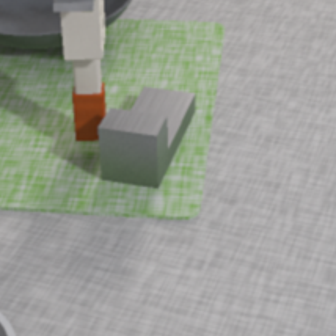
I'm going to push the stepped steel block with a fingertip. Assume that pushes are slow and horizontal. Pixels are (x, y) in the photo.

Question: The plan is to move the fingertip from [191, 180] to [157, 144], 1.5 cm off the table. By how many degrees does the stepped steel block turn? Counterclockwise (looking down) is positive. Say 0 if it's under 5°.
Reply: -13
